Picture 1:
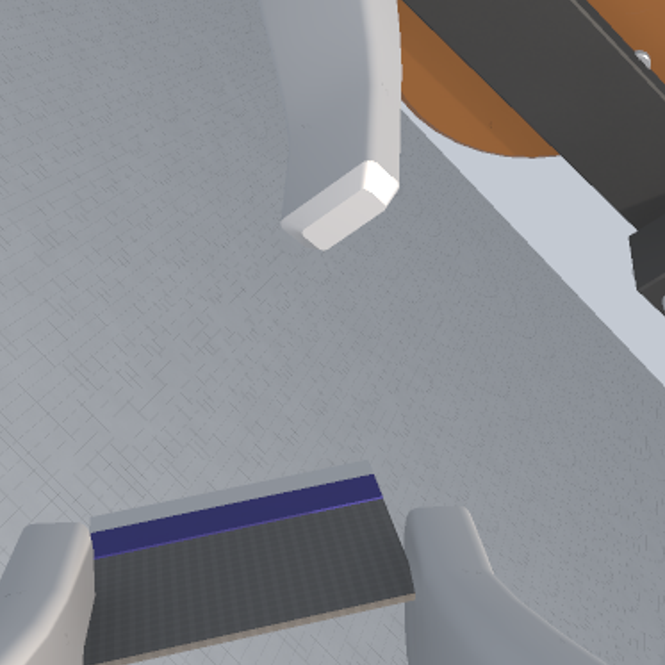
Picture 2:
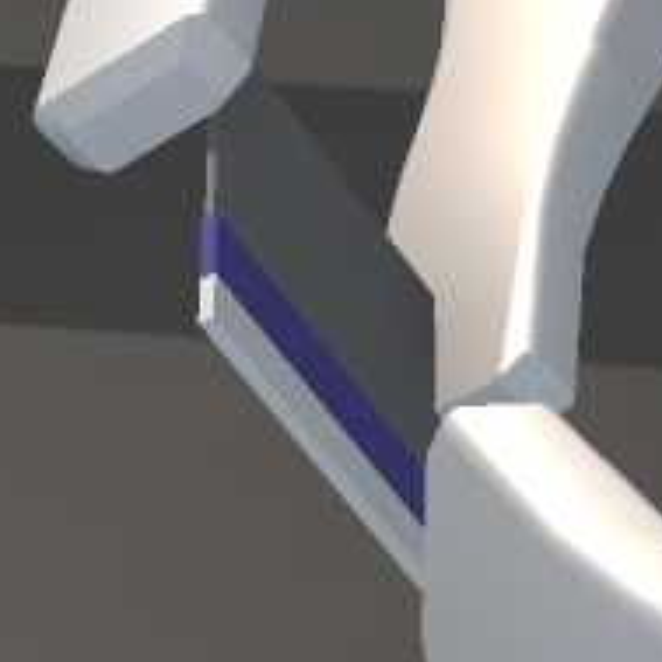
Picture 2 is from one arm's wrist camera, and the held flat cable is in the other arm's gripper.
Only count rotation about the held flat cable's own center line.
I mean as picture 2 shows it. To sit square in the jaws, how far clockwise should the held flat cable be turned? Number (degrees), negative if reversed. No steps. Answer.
-8
